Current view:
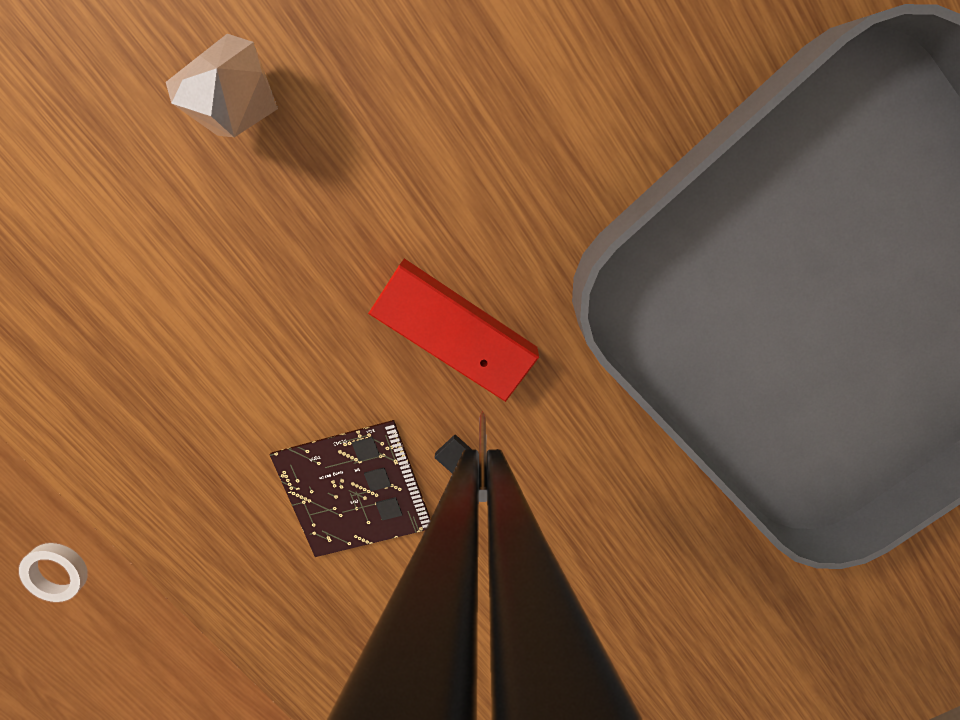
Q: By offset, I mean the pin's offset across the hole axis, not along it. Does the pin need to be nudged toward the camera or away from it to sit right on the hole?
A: Toward it
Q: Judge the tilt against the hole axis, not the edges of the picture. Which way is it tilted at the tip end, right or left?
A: left
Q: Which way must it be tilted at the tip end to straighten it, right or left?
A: right
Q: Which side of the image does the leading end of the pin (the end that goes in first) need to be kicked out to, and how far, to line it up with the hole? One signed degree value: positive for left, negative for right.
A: -2.2°
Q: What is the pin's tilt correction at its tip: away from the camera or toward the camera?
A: The tip needs 16.9° away from the camera.
